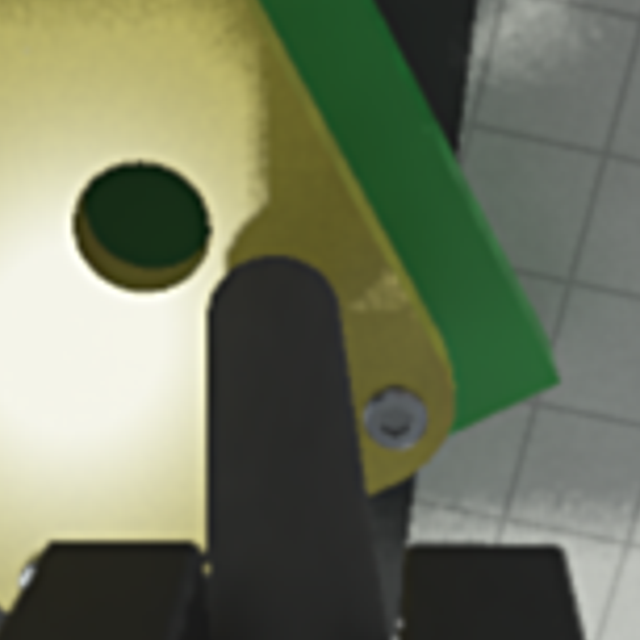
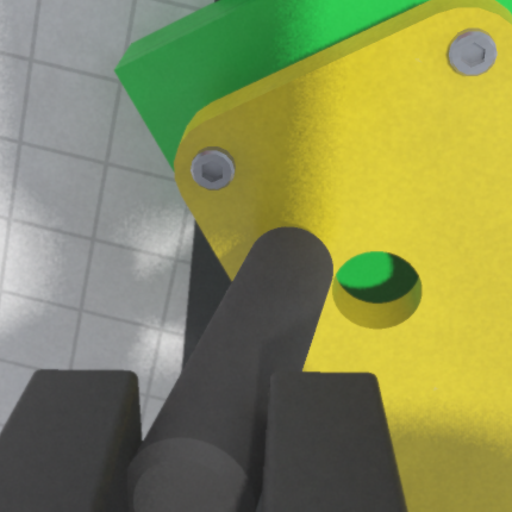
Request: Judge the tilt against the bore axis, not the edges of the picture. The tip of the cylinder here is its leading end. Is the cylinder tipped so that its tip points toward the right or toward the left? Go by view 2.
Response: Its tip points toward the right.
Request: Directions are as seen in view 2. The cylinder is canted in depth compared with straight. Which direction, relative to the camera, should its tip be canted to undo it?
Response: Toward the camera
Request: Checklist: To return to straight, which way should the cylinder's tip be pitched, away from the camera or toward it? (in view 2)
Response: The tip should be pitched 8° toward the camera.
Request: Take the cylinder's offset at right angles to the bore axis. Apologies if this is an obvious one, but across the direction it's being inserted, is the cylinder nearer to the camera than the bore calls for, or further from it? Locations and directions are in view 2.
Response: nearer
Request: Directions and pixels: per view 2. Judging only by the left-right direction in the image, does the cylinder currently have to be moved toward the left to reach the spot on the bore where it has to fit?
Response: No
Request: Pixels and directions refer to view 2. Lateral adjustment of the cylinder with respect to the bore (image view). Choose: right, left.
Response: Right
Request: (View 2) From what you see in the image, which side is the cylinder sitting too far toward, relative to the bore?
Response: The left
